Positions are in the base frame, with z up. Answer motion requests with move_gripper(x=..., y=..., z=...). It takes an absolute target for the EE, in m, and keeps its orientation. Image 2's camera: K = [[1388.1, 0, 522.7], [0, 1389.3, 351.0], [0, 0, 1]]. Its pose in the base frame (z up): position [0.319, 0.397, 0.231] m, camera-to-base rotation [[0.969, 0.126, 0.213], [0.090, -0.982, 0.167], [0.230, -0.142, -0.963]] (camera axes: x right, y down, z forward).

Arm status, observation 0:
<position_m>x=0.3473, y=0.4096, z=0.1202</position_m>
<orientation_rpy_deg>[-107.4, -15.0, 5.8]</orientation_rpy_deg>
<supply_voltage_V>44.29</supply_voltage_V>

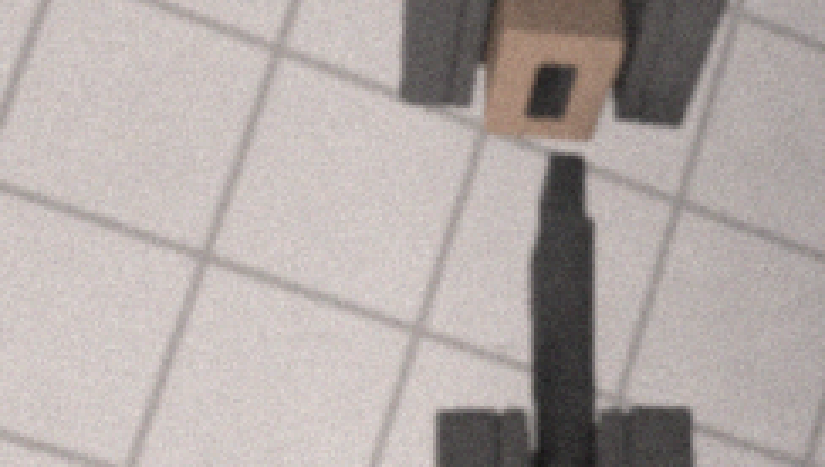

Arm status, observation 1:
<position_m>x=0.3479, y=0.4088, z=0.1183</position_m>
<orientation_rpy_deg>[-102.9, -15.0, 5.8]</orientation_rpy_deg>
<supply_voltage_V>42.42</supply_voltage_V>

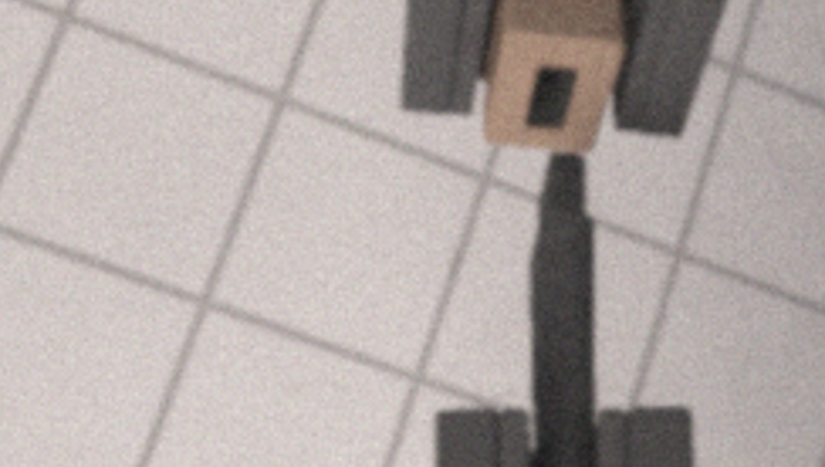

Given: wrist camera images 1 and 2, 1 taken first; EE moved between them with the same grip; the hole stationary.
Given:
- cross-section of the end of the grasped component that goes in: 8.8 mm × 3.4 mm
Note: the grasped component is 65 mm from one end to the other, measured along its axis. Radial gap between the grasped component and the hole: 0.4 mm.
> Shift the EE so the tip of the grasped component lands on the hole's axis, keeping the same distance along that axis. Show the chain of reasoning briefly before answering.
Now at x=0.3479, y=0.4088, z=0.1183
Move by x=-0.0006, y=-0.0004, z=-0.0011
x: 0.3479 - 0.0006 = 0.3473
y: 0.4088 - 0.0004 = 0.4084
z: 0.1183 - 0.0011 = 0.1172
Answer: move_gripper(x=0.3473, y=0.4084, z=0.1172)
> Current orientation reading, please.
[-102.9, -15.0, 5.8]
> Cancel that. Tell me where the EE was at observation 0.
x=0.3473, y=0.4096, z=0.1202
